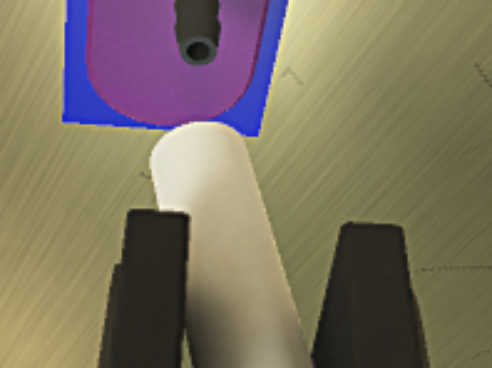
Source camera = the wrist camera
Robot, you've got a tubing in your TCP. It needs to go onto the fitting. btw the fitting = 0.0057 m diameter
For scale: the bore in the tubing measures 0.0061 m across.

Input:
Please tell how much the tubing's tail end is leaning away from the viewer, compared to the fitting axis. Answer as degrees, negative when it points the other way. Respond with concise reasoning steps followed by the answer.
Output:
If it were straight, the tubing would be seen about 44° from end-on
It's seen about 45° from end-on
Its tail end leans 45 - 44 = 1° away from the viewer, so its leading end points toward the viewer
Final answer: +1
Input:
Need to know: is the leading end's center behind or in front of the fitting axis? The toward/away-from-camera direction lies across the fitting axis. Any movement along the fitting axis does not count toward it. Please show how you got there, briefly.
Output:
Leading end at [197, 155], fitting at [198, 51]
Gap along the axis ≈ 15.7 mm
Pushed straight on, it lands at [194, 64]
Its miss has a component of 12.4 px away from the viewer
Scale that way ≈ 6.68 px/mm
Offset = 12.4 / 6.68 = 1.9 mm
Final answer: behind
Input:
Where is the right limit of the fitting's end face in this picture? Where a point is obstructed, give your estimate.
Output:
[217, 50]
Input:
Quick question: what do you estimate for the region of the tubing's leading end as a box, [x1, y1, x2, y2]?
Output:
[149, 119, 245, 189]
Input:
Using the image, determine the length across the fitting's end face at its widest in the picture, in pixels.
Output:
37
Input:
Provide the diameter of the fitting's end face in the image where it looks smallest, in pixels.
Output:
30
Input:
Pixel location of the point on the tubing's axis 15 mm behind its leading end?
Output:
[225, 261]
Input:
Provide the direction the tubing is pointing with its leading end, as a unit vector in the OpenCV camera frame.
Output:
[-0.20, -0.71, 0.67]
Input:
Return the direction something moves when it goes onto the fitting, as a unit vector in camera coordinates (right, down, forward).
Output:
[-0.04, -0.72, 0.69]
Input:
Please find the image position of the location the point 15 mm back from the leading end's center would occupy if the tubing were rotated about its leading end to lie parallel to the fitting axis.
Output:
[201, 263]
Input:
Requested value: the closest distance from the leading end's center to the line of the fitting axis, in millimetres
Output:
1.9
